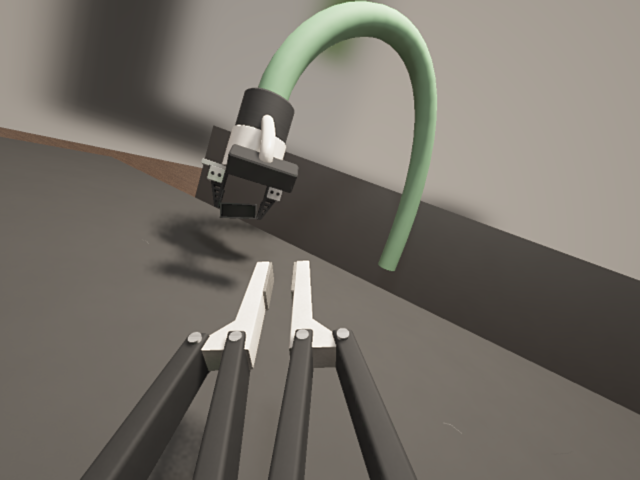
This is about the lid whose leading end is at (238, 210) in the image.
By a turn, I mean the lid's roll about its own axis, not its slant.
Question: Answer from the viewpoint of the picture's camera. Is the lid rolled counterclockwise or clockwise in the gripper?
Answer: counterclockwise
